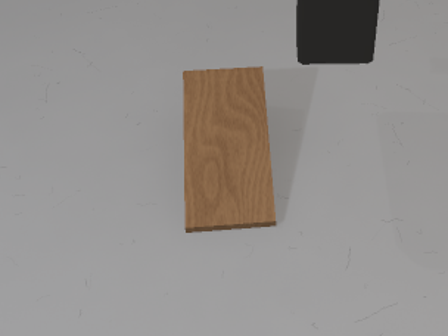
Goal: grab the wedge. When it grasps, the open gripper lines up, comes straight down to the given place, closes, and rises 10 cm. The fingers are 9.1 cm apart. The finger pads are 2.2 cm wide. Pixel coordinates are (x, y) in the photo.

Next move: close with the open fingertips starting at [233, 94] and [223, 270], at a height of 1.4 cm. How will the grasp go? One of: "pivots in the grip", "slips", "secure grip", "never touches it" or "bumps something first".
bumps something first
